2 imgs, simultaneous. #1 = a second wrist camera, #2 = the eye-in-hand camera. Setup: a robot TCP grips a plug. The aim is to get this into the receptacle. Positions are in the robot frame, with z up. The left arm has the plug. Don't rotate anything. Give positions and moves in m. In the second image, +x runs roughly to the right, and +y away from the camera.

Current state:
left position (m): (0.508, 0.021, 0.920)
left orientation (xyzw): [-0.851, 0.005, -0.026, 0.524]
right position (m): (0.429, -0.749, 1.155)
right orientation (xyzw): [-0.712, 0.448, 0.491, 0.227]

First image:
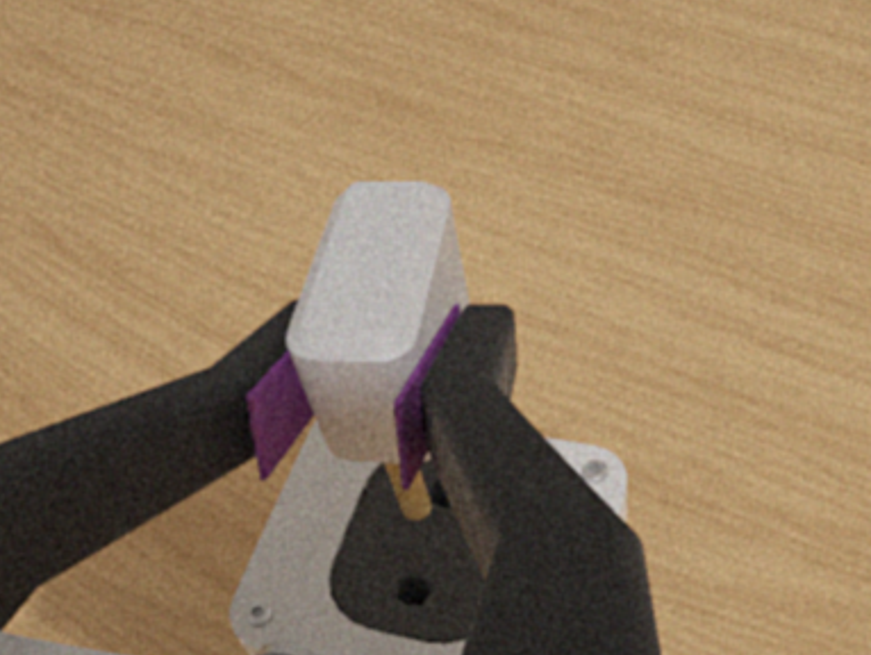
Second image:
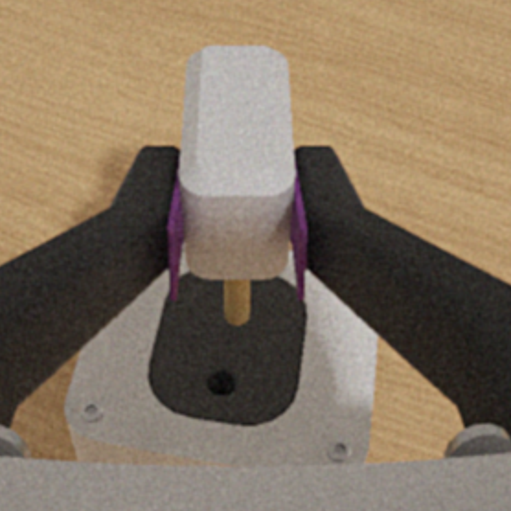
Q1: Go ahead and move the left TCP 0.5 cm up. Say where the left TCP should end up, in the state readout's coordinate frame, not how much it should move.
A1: (0.508, 0.021, 0.925)
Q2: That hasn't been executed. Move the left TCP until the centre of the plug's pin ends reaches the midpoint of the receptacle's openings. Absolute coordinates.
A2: (0.507, 0.015, 0.905)
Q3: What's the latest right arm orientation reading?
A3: [-0.712, 0.448, 0.491, 0.227]
